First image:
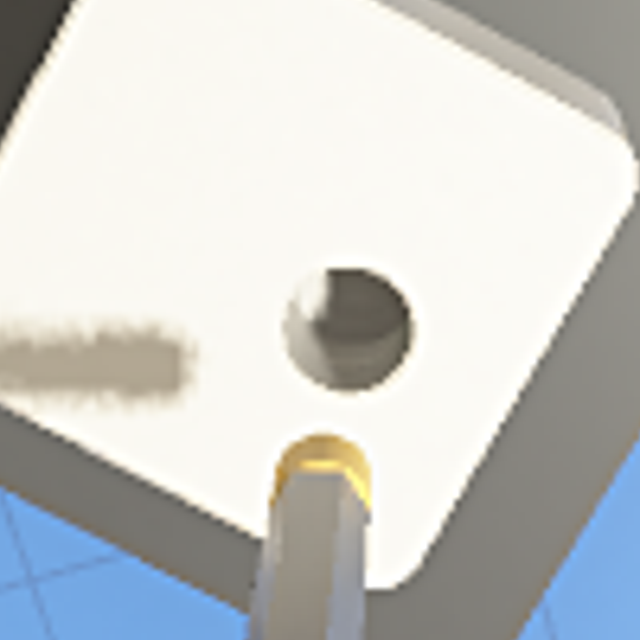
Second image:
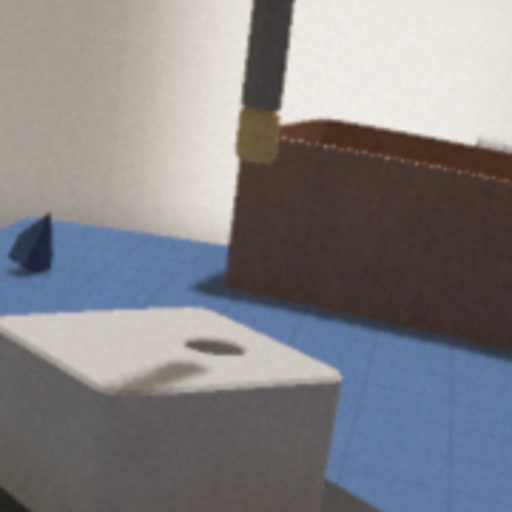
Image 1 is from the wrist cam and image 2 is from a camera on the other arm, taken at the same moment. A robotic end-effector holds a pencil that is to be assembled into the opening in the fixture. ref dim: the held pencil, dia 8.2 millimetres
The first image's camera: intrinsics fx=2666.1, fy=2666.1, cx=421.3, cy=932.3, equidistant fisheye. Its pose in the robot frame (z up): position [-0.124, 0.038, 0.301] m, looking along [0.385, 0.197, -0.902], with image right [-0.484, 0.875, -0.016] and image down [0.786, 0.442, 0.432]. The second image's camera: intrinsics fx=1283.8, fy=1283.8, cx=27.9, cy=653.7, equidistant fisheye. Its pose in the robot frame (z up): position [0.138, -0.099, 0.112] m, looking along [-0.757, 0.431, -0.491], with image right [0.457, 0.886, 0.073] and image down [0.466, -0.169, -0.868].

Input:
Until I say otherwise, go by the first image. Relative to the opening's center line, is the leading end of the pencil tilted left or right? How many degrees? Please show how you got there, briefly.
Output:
Leading end at (323, 476)
30 mm back along its center line: (309, 586)
If it were straight, that would be at (303, 586)
The difference has a component of 6.3 px right
At about 13.5 px/mm, that's 6.3 / 13.5 = 0.5 mm
Its back end leans asin(0.5 / 30) = 1° that way, so its leading end points left
So: Left, 1 degree

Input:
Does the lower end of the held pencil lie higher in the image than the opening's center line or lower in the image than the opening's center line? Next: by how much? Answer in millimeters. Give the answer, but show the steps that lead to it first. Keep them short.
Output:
Leading end at (323, 476), opening at (347, 331)
Gap along the axis ≈ 39.3 mm
Pushed straight in, it lands at (343, 368)
Its miss has a component of 36.3 px down in the image
Scale that way ≈ 9.84 px/mm
Offset = 36.3 / 9.84 = 3.7 mm
So: Lower, 3.7 mm

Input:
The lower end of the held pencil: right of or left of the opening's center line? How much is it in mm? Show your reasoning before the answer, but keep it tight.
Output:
Leading end at (323, 476), opening at (347, 331)
Gap along the axis ≈ 39.3 mm
Pushed straight in, it lands at (343, 368)
Its miss has a component of 3.4 px left
Scale that way ≈ 10.17 px/mm
Offset = 3.4 / 10.17 = 0.3 mm
So: Left, 0.3 mm

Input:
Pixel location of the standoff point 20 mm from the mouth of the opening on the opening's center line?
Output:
(337, 379)

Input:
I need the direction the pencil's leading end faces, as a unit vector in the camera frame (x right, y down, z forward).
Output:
[0.00, -0.43, 0.90]

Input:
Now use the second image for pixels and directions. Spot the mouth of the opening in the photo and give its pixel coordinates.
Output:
(214, 346)

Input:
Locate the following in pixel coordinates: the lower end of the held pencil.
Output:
(254, 161)

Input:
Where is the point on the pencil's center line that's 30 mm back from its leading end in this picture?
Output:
(272, 11)

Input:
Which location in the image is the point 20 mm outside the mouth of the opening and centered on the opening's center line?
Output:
(226, 251)

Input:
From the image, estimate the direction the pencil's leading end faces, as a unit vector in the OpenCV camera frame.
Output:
[-0.08, 0.87, 0.48]

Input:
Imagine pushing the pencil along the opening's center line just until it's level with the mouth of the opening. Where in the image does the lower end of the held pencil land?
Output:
(230, 350)
